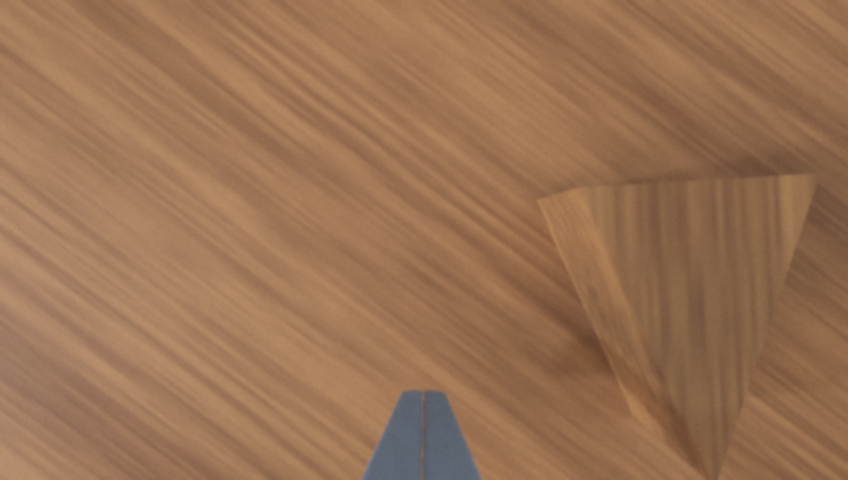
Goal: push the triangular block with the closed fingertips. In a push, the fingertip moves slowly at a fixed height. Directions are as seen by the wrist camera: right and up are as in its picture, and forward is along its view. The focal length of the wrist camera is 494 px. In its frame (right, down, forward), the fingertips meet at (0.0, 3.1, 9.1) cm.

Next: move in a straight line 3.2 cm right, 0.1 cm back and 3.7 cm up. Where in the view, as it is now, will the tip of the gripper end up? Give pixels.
(594, 204)

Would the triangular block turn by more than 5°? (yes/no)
yes
